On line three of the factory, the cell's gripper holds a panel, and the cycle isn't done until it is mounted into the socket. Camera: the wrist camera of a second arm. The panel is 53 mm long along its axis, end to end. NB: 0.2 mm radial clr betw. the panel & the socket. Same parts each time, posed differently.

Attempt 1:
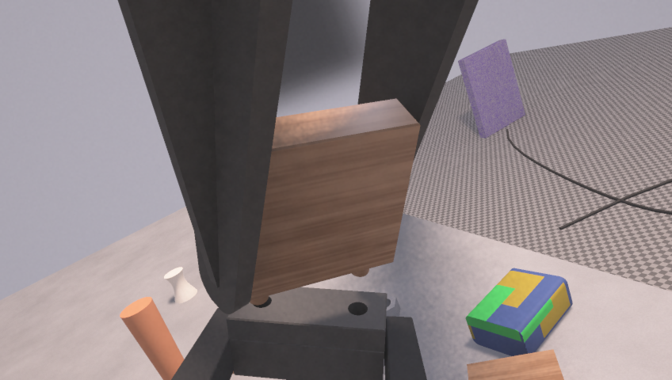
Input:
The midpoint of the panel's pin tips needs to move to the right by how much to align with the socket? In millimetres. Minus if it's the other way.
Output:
-0.5
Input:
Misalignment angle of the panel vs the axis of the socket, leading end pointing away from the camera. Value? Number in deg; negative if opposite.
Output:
14
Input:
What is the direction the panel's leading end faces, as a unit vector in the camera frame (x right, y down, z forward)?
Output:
[-0.05, 0.75, 0.65]

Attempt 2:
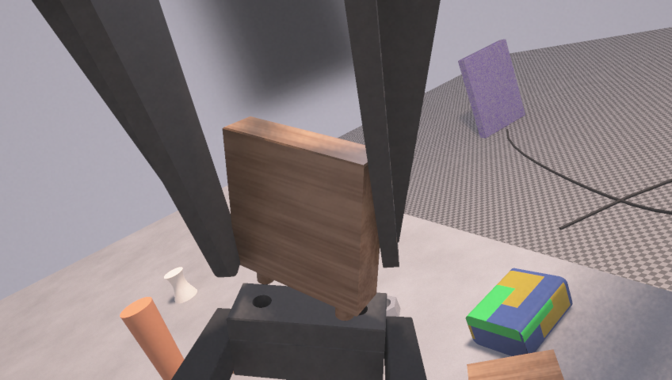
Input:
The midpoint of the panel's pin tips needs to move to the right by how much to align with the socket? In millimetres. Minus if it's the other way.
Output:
1.7
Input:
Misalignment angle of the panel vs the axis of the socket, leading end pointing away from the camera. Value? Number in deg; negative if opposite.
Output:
1
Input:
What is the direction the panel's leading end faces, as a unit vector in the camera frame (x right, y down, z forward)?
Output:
[-0.02, 0.88, 0.47]

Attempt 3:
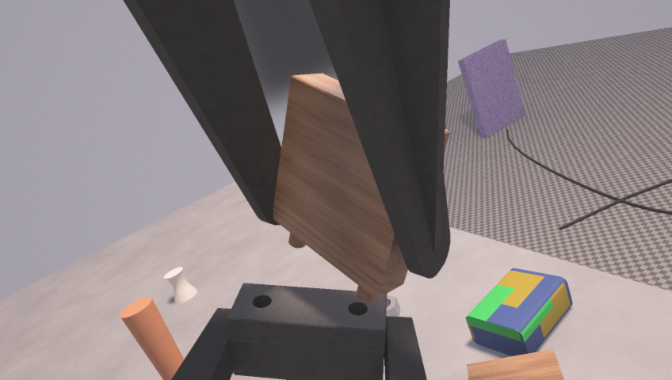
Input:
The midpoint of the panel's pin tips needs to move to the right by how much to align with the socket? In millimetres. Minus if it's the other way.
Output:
-6.3
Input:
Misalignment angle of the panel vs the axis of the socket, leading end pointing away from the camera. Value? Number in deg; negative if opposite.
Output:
1
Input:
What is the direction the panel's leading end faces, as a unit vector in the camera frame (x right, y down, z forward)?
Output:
[-0.18, 0.87, 0.46]

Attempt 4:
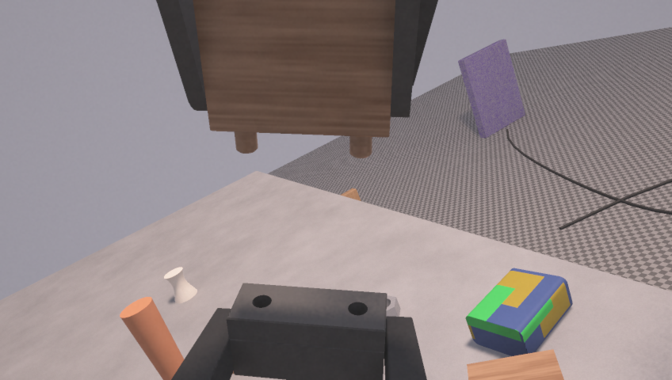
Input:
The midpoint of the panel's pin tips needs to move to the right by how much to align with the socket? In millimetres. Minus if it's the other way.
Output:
0.0
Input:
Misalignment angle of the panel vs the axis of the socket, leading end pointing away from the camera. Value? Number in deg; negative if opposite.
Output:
0
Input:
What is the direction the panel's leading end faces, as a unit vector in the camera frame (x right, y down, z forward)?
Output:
[0.01, 0.89, 0.46]

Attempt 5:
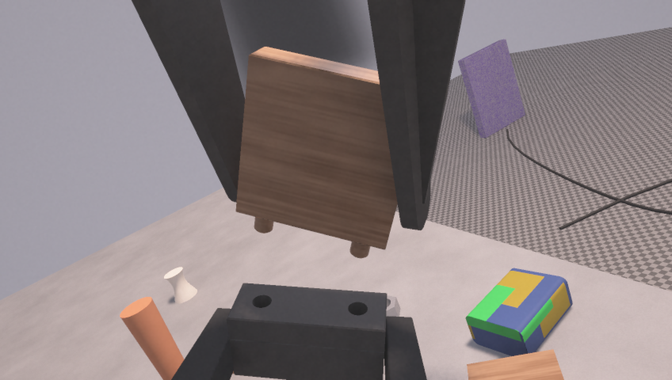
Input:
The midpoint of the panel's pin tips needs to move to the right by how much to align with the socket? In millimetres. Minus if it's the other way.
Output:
-1.1
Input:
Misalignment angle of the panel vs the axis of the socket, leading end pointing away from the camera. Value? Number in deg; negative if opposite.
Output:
1
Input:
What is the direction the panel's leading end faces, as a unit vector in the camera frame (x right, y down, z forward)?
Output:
[-0.17, 0.87, 0.46]

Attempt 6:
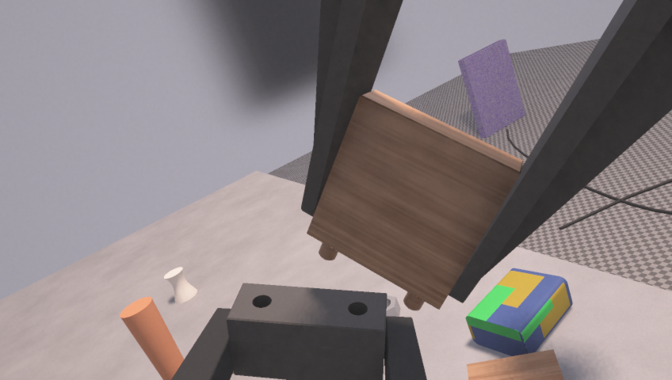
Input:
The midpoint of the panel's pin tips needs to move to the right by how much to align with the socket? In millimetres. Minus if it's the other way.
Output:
-18.0
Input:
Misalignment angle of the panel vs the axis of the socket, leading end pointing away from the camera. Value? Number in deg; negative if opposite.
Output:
1
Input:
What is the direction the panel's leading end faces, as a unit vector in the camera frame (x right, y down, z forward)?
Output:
[-0.33, 0.83, 0.45]

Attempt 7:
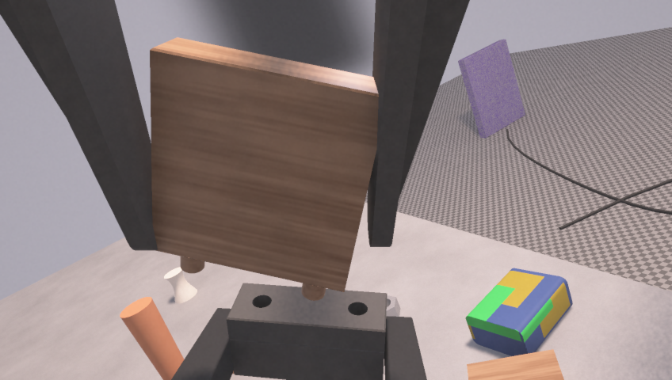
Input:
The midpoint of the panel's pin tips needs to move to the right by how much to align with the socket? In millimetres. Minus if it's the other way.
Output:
14.8
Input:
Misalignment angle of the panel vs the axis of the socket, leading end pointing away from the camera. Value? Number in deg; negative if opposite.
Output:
3
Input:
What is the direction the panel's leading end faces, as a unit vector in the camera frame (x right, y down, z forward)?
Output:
[-0.17, 0.87, 0.47]

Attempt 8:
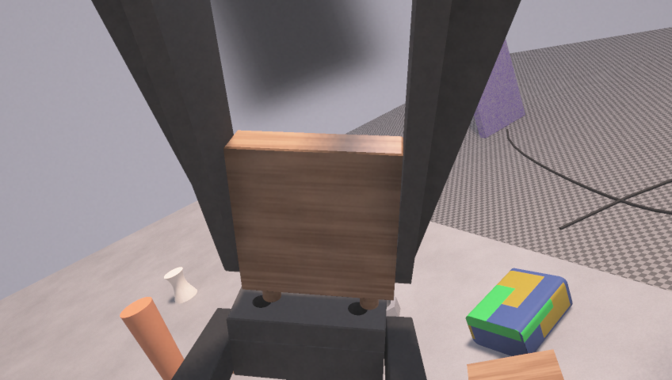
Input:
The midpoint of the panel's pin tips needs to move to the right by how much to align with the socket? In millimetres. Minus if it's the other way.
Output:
-3.3
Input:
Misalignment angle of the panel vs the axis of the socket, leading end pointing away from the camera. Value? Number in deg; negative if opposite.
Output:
2
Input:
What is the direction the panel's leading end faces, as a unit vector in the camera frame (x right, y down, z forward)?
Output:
[0.01, 0.87, 0.49]
